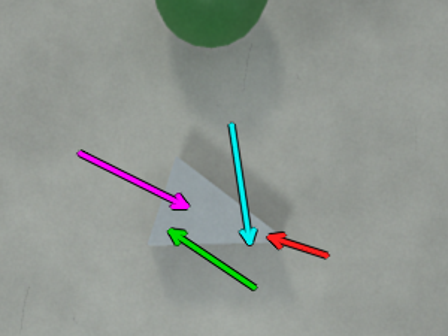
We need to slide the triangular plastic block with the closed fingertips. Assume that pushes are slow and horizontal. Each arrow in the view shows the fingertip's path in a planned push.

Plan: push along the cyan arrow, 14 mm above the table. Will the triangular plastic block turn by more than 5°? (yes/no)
yes
